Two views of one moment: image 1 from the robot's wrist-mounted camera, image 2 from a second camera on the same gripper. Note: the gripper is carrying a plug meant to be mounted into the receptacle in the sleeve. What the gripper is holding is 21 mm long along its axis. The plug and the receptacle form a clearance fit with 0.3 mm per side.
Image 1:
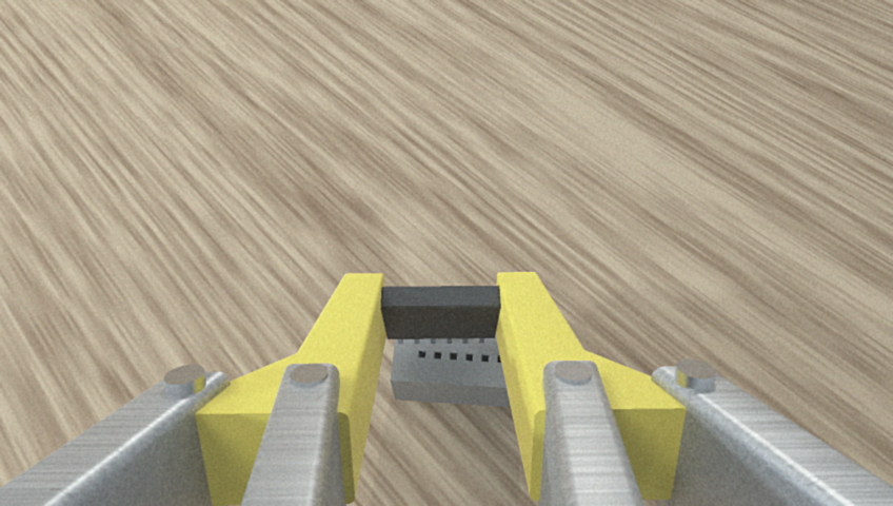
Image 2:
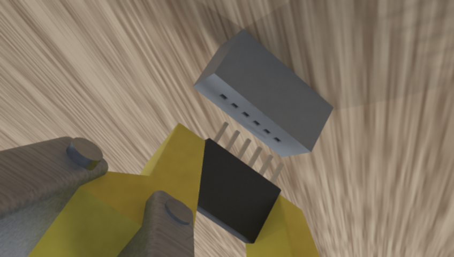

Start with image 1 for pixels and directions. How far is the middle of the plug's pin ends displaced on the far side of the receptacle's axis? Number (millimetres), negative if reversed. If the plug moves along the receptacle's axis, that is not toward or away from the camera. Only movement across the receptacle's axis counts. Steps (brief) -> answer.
Image 1: leading end at (441, 341), receptacle at (461, 356)
Image 2: leading end at (254, 143), receptacle at (251, 119)
Let g be the gap along the axis, d the offset away from image 1's camera, and s the offset to the right in image 1
s ≈ -4.6 mm
In image 1 it looks 2.9 mm out along the axis: 0.36 g + 0.93 d + 0.05 s = 2.9
In image 2 it looks 4.8 mm out along the axis: 0.91 g + 0.4 d - 0.13 s = 4.8
Solving: g = 3.8 mm, d = 1.9 mm
So: 1.9
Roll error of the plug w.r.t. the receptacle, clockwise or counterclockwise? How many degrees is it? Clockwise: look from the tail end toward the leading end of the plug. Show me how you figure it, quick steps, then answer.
Across its leading end, its midline runs from (398, 341) to (483, 340)
Matched to the receptacle, that would run from (398, 338) to (483, 343)
So it's rolled about 4° counterclockwise
So: Counterclockwise, 4°
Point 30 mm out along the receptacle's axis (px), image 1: (466, 293)
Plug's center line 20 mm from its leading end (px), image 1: (440, 299)
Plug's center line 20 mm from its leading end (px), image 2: (214, 214)
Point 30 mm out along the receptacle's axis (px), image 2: (187, 227)
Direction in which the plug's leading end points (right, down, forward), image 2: [0.48, -0.79, 0.37]
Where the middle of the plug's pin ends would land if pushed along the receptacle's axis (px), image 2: (261, 131)
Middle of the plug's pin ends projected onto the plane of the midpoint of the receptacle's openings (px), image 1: (441, 348)
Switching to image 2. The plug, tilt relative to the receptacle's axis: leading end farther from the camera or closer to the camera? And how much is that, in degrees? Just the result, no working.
0°
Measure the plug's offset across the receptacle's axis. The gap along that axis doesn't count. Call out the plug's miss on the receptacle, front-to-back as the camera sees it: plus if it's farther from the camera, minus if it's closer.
+3.2 mm
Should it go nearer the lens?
Yes
